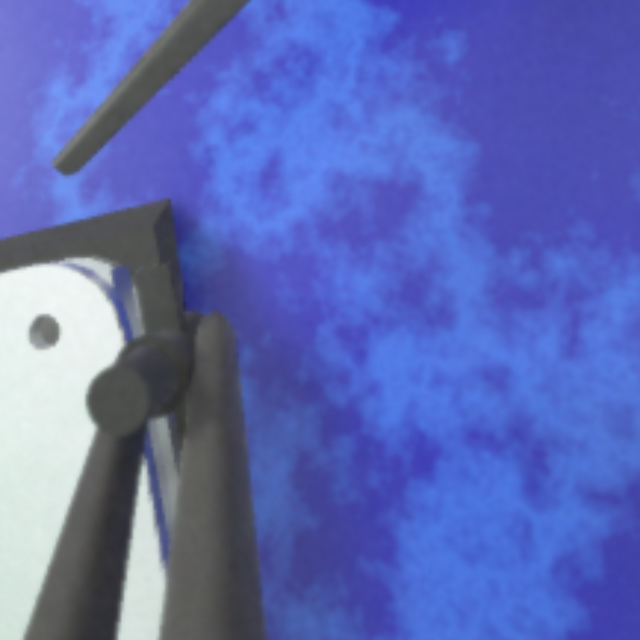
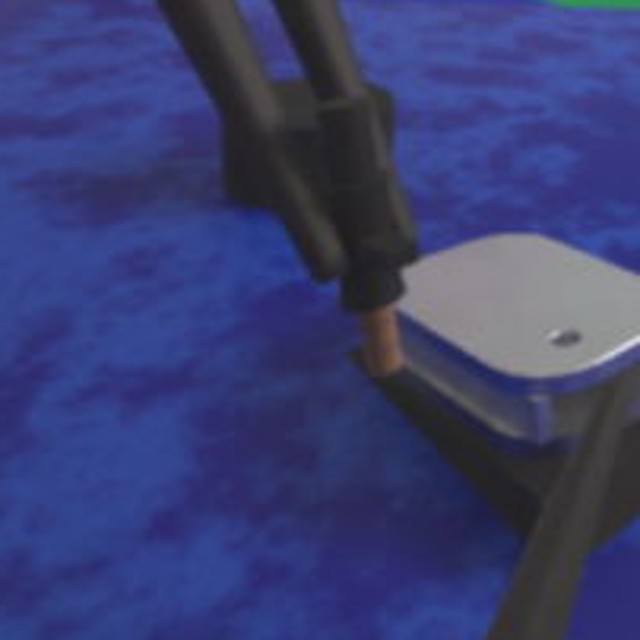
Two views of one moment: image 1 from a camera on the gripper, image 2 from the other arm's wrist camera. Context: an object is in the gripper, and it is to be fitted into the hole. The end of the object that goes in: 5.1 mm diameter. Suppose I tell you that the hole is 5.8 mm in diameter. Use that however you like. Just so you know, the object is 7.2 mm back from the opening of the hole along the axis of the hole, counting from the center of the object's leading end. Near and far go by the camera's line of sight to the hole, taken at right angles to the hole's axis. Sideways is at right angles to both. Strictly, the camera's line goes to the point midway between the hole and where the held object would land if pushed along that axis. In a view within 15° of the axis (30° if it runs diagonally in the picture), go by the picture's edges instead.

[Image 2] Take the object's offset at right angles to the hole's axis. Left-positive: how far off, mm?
30.2 mm

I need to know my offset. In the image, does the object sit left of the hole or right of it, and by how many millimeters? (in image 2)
Left of it, 30.2 mm

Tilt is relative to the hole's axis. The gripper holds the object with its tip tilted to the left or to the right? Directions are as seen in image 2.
The tip is tilted to the right.

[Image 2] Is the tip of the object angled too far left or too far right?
Too far right

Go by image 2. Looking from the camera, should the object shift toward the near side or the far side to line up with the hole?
Far side
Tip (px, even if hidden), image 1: [211, 331]
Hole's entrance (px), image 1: [43, 332]
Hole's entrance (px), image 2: [565, 338]
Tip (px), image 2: [385, 368]
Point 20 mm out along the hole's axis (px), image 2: [563, 241]
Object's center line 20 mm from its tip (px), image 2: [367, 256]
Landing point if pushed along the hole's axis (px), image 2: [387, 408]
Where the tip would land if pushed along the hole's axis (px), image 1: [223, 325]
